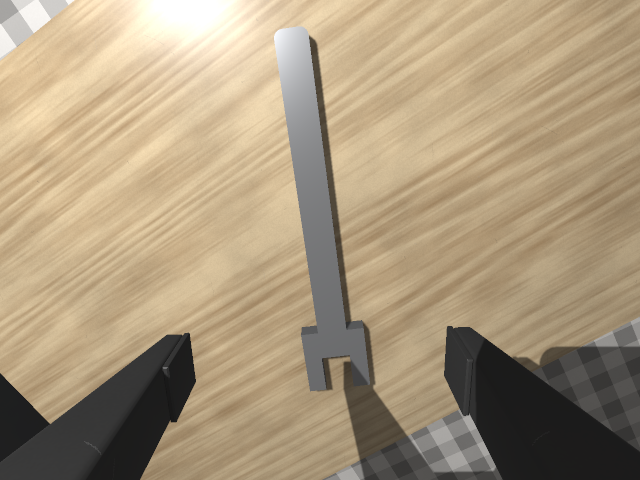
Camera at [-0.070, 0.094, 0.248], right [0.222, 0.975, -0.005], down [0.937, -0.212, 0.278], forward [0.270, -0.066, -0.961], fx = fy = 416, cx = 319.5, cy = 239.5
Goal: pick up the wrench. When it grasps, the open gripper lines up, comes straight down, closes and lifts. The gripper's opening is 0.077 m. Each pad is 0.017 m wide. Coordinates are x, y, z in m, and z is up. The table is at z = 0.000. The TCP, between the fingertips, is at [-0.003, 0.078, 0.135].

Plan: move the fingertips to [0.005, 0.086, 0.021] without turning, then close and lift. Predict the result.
The fingers miss it, and close on air.
